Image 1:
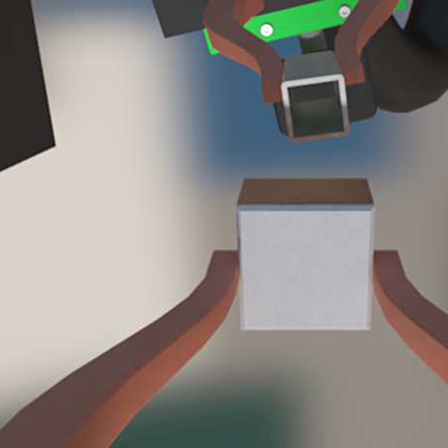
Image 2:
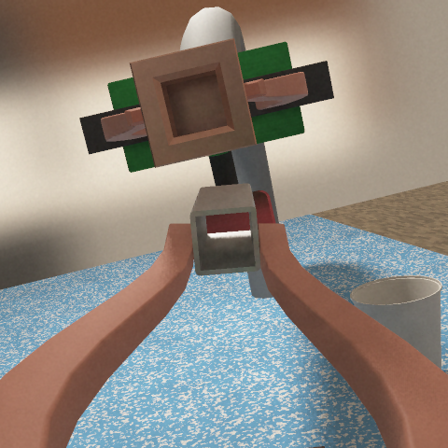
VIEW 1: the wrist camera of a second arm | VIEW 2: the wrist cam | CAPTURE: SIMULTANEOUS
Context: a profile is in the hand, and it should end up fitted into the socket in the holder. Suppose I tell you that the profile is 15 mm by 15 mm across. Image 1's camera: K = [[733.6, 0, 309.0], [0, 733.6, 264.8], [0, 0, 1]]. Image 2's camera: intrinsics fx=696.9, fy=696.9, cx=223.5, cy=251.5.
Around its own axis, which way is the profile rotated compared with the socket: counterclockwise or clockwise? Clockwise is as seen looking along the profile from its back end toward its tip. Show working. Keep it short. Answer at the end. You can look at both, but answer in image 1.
Across its tip, its midline runs from (285, 113) to (346, 105)
Matched to the socket, that would run from (285, 109) to (346, 109)
So it's rolled about 8° clockwise
Final answer: Clockwise

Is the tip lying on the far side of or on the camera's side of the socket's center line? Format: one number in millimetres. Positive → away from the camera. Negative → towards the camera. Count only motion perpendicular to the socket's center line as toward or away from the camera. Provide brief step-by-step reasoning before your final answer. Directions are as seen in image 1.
Tip at (316, 109), socket at (305, 235)
Gap along the axis ≈ 2.1 mm
Pushed straight in, it lands at (316, 111)
Its miss has a component of 124.1 px towards the camera
Scale that way ≈ 3.92 px/mm
Offset = 124.1 / 3.92 = 31.7 mm
Final answer: -31.7

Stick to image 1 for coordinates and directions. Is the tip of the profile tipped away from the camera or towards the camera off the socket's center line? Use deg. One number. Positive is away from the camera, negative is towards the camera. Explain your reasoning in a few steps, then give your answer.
Tip at (316, 109)
30 mm back along its center line: (313, 88)
If it were straight, that would be at (314, 90)
The difference has a component of 2.2 px towards the camera
At about 3.62 px/mm, that's 2.2 / 3.62 = 0.6 mm
Its back end leans asin(0.6 / 30) = 1° that way, so its tip points away from the camera
Final answer: 1

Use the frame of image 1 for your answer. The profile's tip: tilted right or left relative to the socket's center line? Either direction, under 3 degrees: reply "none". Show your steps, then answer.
Tip at (316, 109)
30 mm back along its center line: (313, 88)
If it were straight, that would be at (314, 90)
The difference has a component of 1.2 px left
At about 3.56 px/mm, that's 1.2 / 3.56 = 0.3 mm
Its back end leans asin(0.3 / 30) = 1° that way, so its tip points right
Final answer: none
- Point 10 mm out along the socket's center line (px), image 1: (305, 223)
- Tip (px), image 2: (227, 210)
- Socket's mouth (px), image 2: (193, 104)
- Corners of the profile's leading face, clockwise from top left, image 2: (198, 187), (250, 182), (254, 233), (203, 238)
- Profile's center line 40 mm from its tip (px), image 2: (225, 236)
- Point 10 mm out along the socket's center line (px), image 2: (192, 103)
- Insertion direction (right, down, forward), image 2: [0.00, -0.19, 0.98]
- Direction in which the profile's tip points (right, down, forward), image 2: [0.01, -0.21, 0.98]
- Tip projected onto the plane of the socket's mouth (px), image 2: (227, 209)
